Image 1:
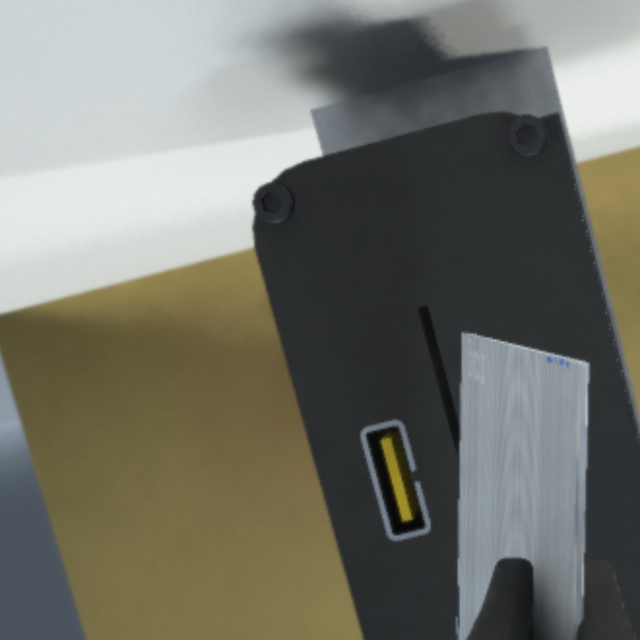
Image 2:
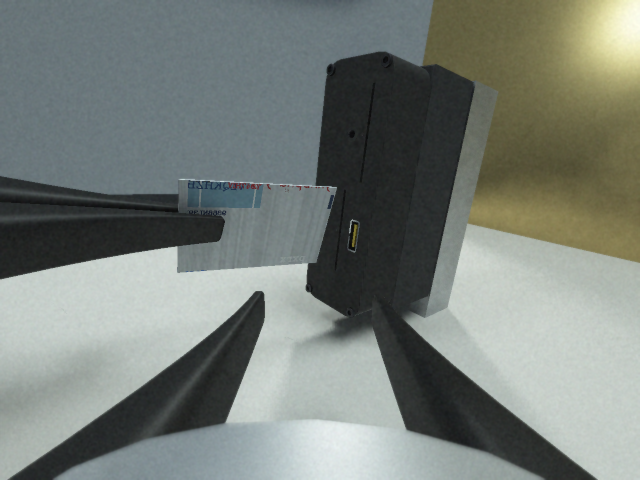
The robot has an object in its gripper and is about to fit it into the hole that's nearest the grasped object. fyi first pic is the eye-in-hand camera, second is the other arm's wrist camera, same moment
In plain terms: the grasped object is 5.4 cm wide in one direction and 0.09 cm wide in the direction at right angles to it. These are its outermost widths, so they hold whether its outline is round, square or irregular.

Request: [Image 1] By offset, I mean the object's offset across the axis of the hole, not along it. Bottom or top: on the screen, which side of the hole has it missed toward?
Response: bottom

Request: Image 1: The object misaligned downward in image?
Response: Yes

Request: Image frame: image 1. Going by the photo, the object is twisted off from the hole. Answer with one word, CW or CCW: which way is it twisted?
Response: CW

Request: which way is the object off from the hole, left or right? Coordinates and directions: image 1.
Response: right

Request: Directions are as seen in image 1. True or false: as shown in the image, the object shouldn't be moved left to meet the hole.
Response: False

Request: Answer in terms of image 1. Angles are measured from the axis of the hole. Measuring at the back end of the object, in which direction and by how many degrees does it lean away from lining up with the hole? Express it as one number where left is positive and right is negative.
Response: -12.8°

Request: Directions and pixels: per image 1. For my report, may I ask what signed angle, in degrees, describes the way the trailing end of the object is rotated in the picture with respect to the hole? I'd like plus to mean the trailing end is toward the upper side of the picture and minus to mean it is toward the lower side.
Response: +2.9°

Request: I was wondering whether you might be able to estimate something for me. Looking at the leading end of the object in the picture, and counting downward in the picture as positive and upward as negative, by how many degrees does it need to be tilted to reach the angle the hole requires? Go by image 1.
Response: -2.9°

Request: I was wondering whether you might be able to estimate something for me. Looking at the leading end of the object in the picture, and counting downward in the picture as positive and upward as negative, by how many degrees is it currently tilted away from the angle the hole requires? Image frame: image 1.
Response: +2.9°
